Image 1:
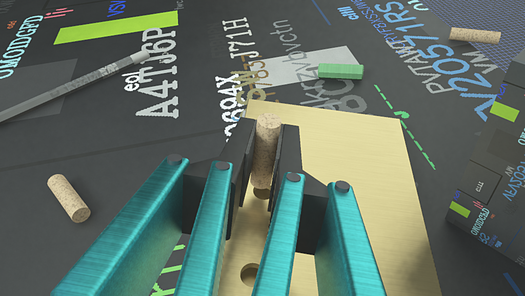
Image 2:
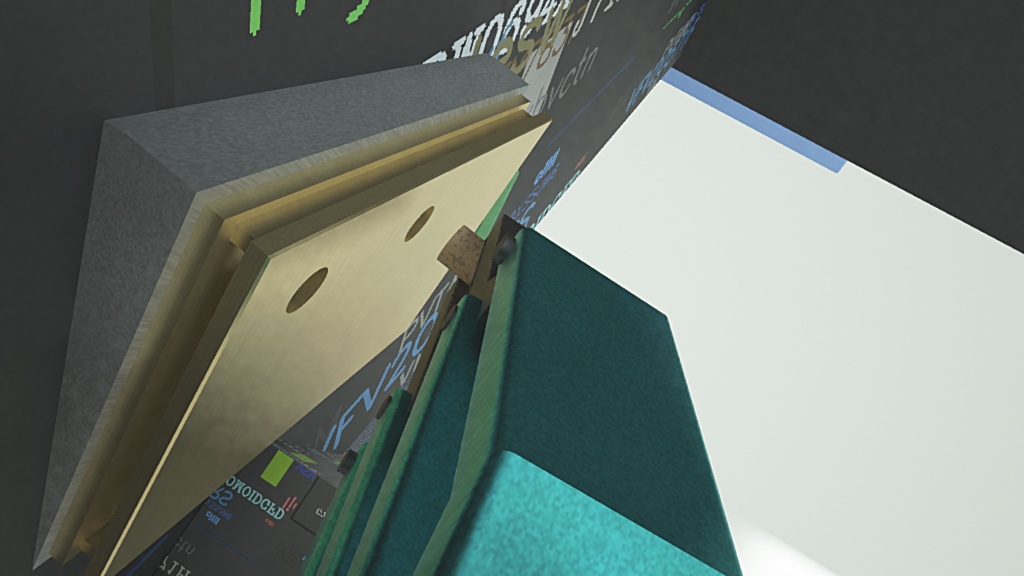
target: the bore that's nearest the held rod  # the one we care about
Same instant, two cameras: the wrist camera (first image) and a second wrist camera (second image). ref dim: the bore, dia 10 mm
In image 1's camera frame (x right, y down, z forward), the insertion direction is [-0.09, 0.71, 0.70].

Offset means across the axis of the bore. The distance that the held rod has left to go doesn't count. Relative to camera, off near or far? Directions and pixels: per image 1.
Near

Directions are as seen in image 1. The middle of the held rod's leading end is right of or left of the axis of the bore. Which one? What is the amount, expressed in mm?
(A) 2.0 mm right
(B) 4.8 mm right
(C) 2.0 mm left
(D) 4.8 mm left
C

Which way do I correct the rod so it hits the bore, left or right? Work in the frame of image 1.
right

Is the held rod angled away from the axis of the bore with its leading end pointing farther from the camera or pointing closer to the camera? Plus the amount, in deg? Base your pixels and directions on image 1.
Closer, 2°
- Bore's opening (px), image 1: (263, 191)
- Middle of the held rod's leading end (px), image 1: (260, 180)
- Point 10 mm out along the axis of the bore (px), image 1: (265, 177)
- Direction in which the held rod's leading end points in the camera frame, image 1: [-0.10, 0.73, 0.67]
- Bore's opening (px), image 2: (419, 224)
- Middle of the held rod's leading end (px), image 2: (450, 242)
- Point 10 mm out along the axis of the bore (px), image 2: (455, 253)
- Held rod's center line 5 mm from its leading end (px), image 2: (469, 256)
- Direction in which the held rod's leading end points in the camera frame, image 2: [-0.78, -0.62, 0.02]
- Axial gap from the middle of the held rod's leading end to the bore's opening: 8.1 mm
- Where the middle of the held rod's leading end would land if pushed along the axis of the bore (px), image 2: (421, 218)
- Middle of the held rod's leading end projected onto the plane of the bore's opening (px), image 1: (259, 192)

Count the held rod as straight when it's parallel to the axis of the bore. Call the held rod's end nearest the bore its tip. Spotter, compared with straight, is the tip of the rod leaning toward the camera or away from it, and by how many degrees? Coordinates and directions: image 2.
Toward the camera, 2°

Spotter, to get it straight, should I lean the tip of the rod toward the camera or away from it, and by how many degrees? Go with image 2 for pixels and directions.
Away from the camera, 2°
